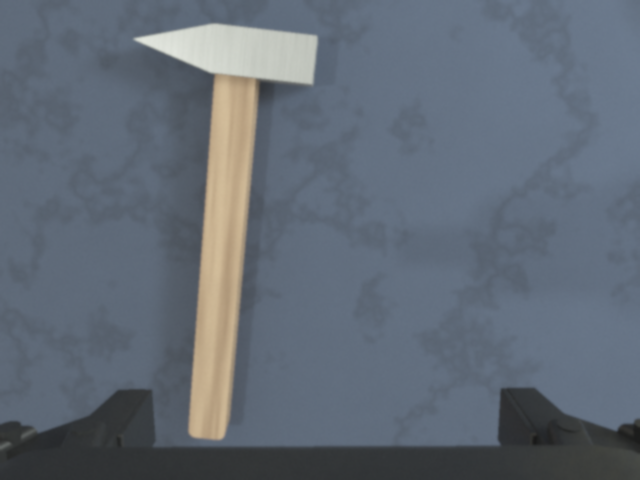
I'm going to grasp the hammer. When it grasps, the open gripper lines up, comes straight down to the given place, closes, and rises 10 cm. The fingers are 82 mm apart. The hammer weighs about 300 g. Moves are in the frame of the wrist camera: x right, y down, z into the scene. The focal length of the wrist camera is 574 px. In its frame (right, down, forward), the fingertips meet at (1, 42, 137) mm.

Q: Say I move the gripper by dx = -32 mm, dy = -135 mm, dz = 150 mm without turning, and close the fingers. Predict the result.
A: A finger hits the hammer on the way in.

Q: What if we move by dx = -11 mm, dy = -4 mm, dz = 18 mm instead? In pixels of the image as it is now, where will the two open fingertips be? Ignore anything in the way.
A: (130, 379) and (435, 377)

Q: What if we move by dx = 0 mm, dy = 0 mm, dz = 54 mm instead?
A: (201, 365) and (447, 364)

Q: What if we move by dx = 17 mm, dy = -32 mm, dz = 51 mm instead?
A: (249, 270) and (500, 269)
